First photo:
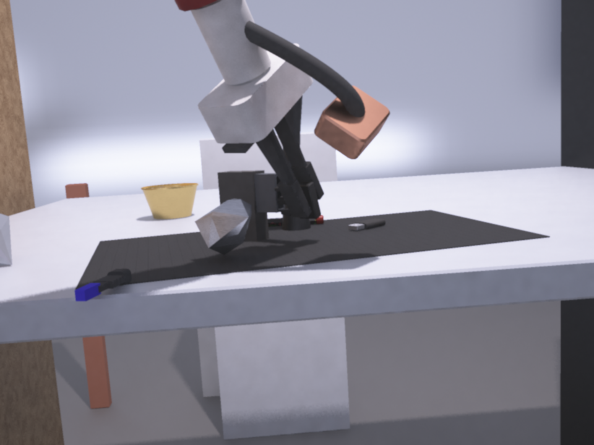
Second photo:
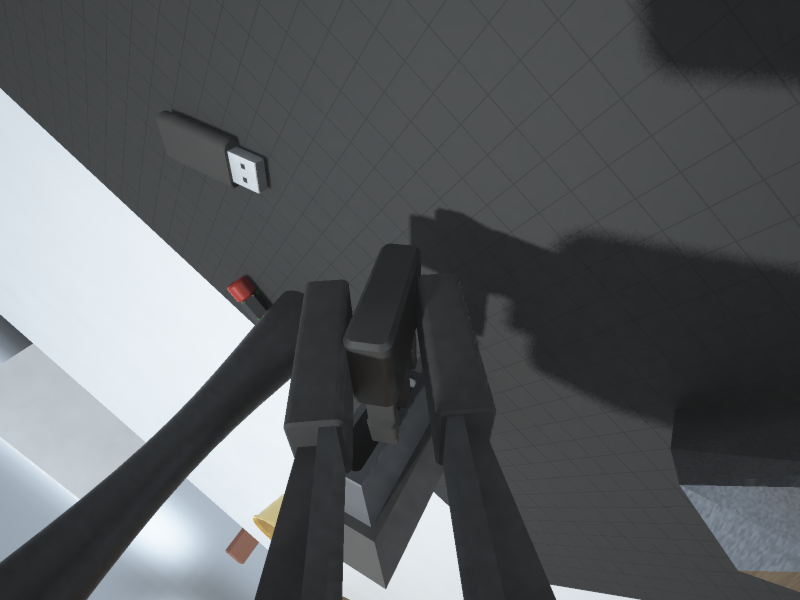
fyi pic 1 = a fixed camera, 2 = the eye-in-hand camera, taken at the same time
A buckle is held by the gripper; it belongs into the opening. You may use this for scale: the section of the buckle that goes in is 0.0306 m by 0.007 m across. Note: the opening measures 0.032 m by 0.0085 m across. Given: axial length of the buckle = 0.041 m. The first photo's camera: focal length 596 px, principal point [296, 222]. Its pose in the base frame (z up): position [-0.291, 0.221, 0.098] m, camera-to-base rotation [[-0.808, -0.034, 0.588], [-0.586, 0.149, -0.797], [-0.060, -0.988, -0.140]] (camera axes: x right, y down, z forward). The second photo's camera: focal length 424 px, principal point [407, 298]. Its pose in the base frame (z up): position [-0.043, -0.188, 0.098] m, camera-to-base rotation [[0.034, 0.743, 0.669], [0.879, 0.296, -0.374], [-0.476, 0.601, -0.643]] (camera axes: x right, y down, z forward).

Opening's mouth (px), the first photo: [280, 192]
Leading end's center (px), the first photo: [279, 200]
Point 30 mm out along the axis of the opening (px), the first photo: [305, 192]
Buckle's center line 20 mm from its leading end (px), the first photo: [296, 200]
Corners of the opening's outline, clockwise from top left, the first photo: [276, 176], [281, 175], [283, 208], [278, 209]
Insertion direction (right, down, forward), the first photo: [-0.81, -0.03, 0.59]
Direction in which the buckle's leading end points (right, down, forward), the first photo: [-0.81, -0.03, 0.59]
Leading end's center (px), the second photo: [396, 398]
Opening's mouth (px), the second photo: [377, 416]
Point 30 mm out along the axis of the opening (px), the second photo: [367, 342]
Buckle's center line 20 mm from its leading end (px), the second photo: [391, 351]
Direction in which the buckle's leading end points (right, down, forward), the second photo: [0.04, 0.74, 0.67]
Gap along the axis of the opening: 0.7 mm
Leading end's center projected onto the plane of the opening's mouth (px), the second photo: [396, 399]
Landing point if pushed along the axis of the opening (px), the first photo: [279, 200]
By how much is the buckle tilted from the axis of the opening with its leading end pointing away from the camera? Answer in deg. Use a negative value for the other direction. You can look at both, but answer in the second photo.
0.1
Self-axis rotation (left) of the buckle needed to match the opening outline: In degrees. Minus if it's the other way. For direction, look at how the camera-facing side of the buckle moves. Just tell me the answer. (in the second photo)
17.0
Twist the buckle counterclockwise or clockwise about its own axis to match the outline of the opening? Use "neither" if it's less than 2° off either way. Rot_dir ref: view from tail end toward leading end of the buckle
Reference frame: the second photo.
Clockwise
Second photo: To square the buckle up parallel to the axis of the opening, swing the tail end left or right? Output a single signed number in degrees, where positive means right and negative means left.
0.2
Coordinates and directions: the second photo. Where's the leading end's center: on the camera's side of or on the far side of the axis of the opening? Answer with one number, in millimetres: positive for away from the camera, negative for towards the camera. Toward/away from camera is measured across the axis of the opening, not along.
4.6
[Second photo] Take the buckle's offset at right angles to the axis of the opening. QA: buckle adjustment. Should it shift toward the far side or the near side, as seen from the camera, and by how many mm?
Near side, 4.6 mm
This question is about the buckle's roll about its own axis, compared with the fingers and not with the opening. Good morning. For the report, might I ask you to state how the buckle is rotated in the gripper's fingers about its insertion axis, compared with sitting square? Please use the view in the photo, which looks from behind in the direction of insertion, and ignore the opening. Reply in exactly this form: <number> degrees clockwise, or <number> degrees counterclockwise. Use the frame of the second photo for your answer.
16.2 degrees clockwise
